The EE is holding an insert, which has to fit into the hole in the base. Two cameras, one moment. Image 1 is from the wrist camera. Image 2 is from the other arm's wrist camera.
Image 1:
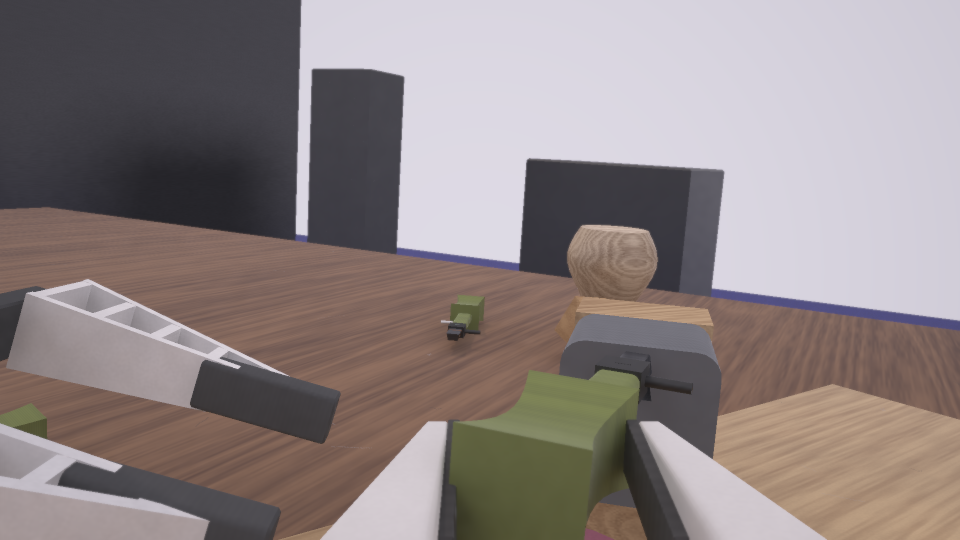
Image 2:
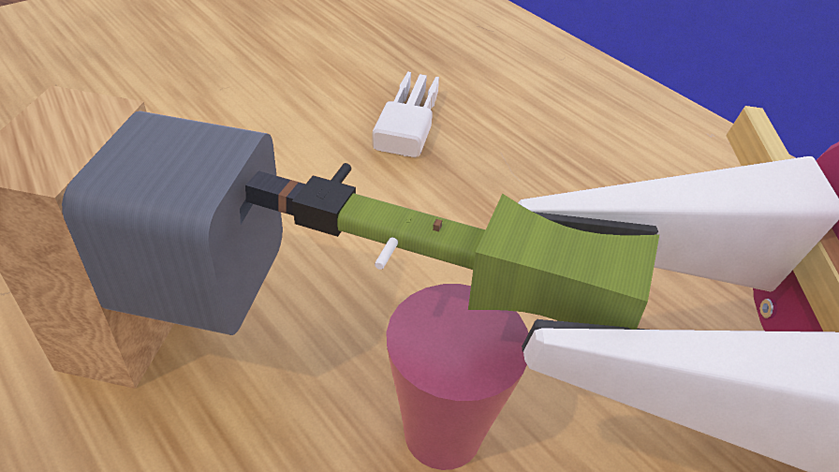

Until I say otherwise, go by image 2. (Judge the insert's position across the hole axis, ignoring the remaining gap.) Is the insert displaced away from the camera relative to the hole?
No

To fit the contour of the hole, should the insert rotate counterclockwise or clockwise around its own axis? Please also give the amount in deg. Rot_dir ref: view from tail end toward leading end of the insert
0°

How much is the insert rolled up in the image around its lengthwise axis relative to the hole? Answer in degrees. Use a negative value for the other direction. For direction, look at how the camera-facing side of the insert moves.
0

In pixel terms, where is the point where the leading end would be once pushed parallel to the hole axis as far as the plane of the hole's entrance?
[241, 182]

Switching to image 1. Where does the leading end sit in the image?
[637, 361]

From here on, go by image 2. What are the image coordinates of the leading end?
[252, 184]

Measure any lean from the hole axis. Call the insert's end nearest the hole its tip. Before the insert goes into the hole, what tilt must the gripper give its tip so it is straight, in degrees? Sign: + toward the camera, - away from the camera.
+8°

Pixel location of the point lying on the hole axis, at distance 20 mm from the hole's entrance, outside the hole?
[329, 223]

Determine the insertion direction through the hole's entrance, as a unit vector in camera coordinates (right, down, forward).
[-0.98, -0.18, 0.11]

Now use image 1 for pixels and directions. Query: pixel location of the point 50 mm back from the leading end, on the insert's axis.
[584, 421]

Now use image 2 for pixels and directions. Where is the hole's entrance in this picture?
[245, 207]

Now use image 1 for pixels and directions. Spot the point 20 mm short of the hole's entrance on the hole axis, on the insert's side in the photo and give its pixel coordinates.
[633, 417]

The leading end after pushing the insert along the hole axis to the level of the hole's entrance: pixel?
[637, 358]

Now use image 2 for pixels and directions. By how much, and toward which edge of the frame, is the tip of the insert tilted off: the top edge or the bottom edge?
5° toward the top edge

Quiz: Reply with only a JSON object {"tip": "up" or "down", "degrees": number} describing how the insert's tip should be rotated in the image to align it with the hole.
{"tip": "down", "degrees": 5}

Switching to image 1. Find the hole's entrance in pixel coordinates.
[635, 390]

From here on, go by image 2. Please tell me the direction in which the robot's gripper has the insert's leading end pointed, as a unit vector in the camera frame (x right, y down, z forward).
[-0.93, -0.27, 0.24]

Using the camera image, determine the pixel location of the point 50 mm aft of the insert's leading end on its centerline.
[466, 245]

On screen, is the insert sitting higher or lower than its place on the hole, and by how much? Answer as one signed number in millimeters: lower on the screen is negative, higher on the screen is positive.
+5.3 mm

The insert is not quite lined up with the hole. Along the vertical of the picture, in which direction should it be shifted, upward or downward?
Downward

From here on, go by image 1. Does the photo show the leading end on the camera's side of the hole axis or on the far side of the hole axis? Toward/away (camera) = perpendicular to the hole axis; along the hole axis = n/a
Camera's side

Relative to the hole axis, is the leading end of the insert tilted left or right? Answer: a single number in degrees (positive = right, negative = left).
9

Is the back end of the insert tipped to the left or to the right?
left
